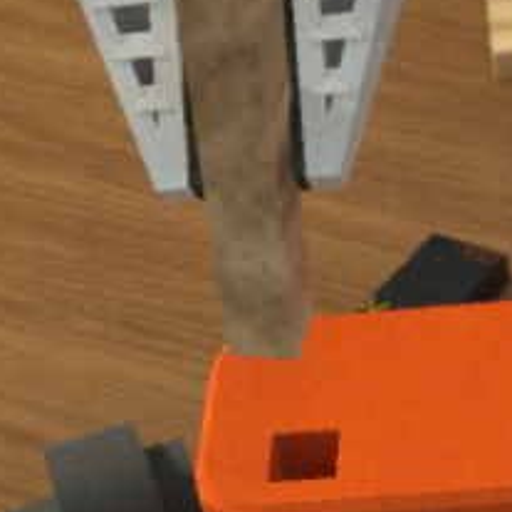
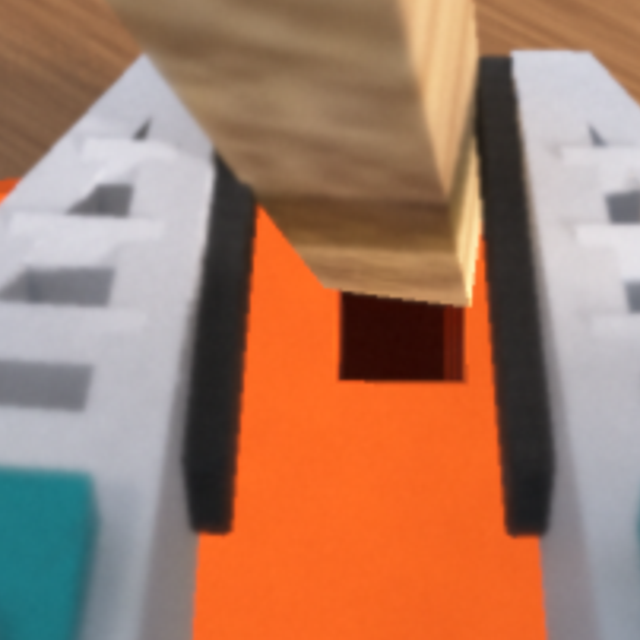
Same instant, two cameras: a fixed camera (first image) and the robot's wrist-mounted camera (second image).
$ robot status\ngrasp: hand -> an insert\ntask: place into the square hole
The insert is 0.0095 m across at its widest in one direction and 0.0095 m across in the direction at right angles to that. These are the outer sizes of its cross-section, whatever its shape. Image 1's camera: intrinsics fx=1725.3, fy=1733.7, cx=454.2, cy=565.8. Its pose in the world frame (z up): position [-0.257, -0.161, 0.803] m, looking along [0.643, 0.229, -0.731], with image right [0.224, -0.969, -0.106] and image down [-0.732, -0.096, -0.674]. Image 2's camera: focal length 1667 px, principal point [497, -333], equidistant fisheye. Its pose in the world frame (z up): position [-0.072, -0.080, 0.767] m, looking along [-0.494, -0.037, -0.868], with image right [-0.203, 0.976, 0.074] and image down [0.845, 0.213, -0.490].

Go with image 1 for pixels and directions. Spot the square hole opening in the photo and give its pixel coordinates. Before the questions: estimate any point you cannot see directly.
[304, 454]
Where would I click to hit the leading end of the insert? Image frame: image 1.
[271, 337]
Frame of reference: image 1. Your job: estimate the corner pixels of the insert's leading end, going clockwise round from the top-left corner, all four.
[248, 315], [307, 320], [295, 360], [234, 355]
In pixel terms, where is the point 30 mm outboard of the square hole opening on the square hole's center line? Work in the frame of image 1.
[266, 291]
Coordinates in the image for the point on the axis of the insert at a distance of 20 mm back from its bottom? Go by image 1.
[256, 213]
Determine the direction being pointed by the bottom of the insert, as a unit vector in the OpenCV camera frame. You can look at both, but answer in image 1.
[0.02, 0.67, 0.74]
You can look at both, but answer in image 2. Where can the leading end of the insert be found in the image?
[407, 229]
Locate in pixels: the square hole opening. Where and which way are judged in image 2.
[400, 320]
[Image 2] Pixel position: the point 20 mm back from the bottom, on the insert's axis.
[383, 164]
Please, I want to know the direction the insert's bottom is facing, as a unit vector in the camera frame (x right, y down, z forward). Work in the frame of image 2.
[0.01, 0.49, 0.87]
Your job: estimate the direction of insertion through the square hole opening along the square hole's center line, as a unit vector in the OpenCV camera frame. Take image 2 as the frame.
[-0.07, 0.49, 0.87]
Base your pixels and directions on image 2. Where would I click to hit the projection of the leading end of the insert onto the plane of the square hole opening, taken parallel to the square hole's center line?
[400, 282]
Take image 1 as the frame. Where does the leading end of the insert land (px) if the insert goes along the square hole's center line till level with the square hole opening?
[303, 469]
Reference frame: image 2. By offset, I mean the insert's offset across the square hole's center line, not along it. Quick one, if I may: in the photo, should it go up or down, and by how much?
Down, 3.1 mm
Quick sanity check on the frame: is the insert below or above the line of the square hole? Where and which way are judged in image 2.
Above
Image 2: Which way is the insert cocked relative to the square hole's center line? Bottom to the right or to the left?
Right
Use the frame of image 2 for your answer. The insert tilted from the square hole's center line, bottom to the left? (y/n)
No
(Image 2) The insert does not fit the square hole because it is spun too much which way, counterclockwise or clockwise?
clockwise
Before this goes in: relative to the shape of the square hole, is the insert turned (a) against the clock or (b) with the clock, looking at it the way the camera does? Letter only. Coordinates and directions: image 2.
b
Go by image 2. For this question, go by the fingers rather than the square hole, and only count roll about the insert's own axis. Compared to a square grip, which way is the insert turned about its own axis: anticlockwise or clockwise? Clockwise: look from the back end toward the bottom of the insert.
Clockwise
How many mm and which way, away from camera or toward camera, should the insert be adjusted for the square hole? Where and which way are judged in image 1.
3.0 mm away from the camera.
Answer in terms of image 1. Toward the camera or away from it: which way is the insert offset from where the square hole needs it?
Toward
